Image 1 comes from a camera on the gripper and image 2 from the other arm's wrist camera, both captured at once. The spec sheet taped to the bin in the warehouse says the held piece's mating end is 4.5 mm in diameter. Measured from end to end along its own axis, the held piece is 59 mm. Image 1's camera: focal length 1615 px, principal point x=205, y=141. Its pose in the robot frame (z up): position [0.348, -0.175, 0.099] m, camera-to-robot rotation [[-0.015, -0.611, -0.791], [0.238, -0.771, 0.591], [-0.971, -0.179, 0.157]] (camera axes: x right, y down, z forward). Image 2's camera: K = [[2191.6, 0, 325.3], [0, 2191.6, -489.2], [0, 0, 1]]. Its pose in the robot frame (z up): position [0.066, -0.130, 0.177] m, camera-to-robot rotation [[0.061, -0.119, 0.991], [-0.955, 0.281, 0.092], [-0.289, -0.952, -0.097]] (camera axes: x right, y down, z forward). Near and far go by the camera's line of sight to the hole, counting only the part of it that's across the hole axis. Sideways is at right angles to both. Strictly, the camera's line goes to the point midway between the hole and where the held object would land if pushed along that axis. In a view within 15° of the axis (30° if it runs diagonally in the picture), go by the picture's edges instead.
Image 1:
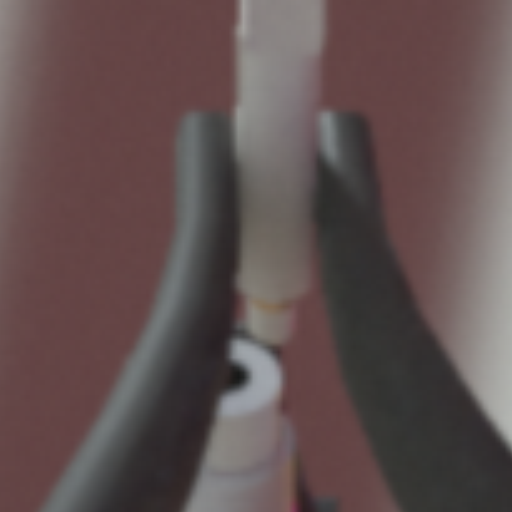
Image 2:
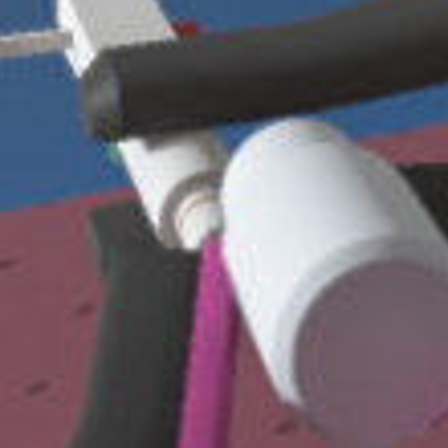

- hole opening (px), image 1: x=226, y=376
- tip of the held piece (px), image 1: x=271, y=328
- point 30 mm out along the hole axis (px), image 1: x=225, y=113
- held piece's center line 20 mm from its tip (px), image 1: x=276, y=158
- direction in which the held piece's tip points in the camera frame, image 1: [0.00, 0.83, 0.56]
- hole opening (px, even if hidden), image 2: x=294, y=190
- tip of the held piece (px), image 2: x=224, y=253
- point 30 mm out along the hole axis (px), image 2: x=214, y=48
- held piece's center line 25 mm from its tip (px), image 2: x=160, y=127
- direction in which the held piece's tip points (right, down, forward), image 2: [0.25, 0.08, -0.96]
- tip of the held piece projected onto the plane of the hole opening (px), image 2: x=228, y=262
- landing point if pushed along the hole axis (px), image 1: x=271, y=340

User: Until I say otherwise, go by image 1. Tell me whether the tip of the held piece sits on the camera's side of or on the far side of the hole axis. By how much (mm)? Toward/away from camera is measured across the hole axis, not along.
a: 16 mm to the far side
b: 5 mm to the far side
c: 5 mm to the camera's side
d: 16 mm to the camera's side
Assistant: b

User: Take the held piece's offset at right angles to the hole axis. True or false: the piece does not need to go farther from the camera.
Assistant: True

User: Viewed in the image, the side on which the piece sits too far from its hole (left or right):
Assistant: Right

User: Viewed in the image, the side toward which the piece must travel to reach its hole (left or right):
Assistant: Left
